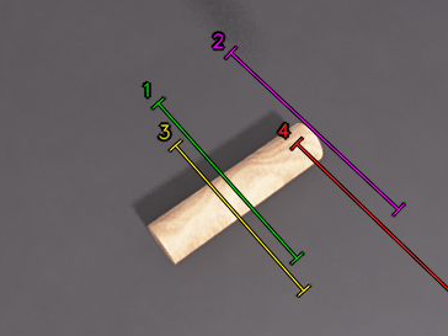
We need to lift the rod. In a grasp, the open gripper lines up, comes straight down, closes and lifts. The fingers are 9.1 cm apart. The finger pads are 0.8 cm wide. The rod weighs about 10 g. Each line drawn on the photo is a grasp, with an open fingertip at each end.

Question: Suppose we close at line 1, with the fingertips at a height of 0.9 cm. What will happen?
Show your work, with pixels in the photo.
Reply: Open fingertips: (158, 103) and (296, 258)
Way in: clear.
The fingers overlap it by 0.9 cm from their tips.
Width at the pads: 1.6 cm
Once gripped, the pads press on it about 5° from head-on.
Weight: about 10 g
Center of mass: (238, 190), 0.1 cm horizontally from the middle of where it's gripped
The pads can hold that.
Answer: It's held firmly, and lifts cleanly.
